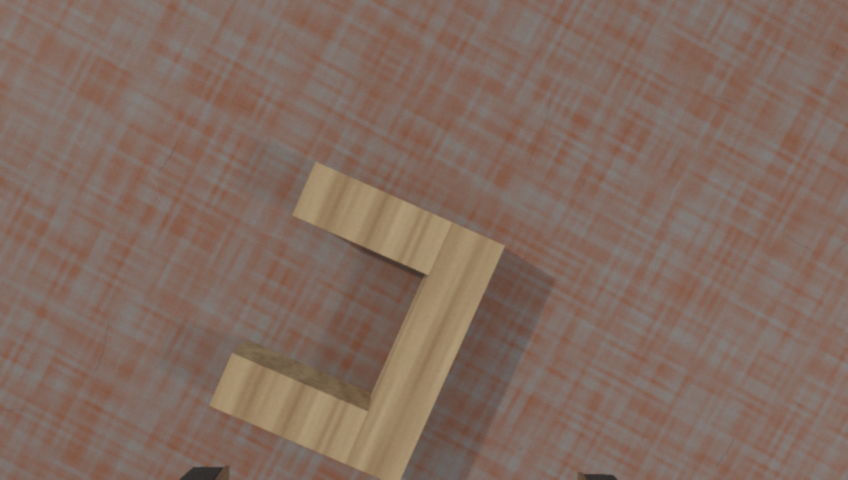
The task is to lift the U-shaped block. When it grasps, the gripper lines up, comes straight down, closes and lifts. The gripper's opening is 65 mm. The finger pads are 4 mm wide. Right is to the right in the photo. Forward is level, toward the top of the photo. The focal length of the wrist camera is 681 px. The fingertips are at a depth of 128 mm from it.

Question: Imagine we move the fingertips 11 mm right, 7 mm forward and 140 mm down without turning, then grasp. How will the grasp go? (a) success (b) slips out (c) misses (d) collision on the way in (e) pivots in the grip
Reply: a

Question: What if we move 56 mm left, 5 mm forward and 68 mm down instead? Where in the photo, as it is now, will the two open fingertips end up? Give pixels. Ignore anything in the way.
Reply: [94, 365] and [323, 370]

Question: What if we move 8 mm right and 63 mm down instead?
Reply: [319, 387] and [550, 392]
